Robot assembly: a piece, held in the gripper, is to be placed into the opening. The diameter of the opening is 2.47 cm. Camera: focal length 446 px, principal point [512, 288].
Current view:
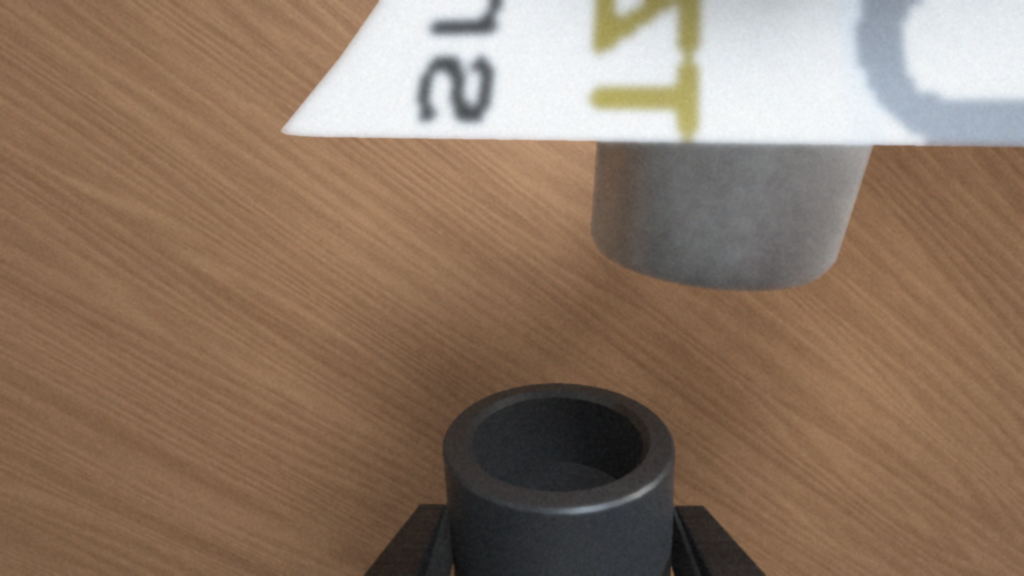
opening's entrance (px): [555, 430]
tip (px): [701, 246]
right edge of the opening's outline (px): [643, 437]
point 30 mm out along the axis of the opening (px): [548, 225]
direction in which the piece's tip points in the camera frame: [0.00, 0.91, 0.42]
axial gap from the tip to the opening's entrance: 28.2 mm
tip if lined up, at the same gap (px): [549, 238]
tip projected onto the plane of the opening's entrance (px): [690, 485]
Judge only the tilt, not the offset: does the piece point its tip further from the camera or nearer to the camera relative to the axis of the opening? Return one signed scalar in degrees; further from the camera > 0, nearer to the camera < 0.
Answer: 11.0
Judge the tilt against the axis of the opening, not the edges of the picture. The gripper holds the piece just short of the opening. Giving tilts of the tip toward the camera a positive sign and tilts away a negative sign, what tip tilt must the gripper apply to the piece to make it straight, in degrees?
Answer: +11.0°
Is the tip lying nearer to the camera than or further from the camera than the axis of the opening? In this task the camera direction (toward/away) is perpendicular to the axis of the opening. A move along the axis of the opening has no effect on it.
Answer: nearer
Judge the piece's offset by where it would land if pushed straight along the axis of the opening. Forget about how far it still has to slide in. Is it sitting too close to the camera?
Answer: Yes
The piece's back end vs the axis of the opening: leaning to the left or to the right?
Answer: right
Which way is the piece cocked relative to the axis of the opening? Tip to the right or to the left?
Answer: left
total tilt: 12.1°
